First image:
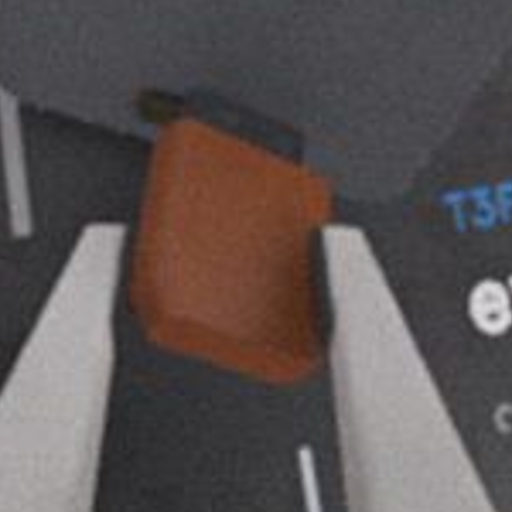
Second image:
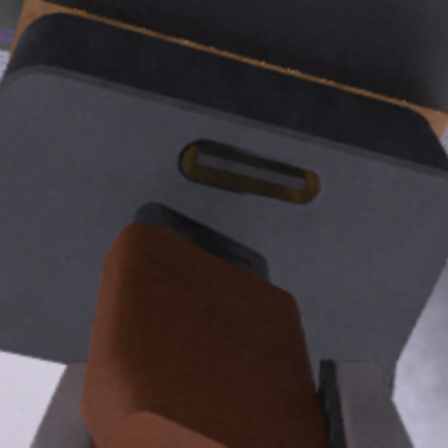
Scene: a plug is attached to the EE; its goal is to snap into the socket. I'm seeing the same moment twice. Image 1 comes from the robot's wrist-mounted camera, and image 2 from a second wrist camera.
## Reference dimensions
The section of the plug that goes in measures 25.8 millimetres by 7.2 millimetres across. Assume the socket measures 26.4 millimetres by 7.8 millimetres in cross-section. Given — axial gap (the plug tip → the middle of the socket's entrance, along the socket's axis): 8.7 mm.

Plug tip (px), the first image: (245, 120)
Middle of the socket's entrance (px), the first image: (198, 118)
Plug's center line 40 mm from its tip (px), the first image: (234, 315)
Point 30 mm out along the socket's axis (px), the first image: (181, 232)
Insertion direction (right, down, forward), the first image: [0.05, -0.59, 0.80]
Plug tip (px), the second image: (200, 244)
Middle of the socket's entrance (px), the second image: (252, 174)
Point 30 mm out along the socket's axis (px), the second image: (271, 298)
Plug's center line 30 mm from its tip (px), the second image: (205, 374)
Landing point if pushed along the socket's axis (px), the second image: (199, 211)
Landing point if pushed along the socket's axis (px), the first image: (247, 91)
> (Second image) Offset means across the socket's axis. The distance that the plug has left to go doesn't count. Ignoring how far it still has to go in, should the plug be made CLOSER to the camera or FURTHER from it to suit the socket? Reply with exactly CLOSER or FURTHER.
CLOSER
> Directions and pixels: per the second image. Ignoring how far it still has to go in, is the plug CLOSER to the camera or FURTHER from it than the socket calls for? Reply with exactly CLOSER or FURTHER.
FURTHER
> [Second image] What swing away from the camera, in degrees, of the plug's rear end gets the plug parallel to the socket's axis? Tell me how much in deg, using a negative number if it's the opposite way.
6
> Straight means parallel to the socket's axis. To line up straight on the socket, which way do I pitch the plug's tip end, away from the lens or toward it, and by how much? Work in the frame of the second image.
Toward the lens, 6°
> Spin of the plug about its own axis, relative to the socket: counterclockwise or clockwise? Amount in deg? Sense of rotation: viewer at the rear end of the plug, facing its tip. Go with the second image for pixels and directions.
Clockwise, 12°
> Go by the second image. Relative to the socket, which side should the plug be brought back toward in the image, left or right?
Right
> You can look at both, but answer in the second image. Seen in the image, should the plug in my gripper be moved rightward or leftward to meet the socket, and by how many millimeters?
Rightward, 10.3 mm
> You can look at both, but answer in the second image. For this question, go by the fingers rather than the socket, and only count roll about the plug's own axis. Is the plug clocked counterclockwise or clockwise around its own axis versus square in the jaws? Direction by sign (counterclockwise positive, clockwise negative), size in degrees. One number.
-30
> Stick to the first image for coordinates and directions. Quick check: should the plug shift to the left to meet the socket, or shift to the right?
It should shift to the left.
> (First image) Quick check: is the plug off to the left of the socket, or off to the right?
It's off to the right.
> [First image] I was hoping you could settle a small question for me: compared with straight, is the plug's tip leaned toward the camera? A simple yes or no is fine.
Yes
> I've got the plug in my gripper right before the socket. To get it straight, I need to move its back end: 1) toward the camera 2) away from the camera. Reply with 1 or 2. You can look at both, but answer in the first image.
1
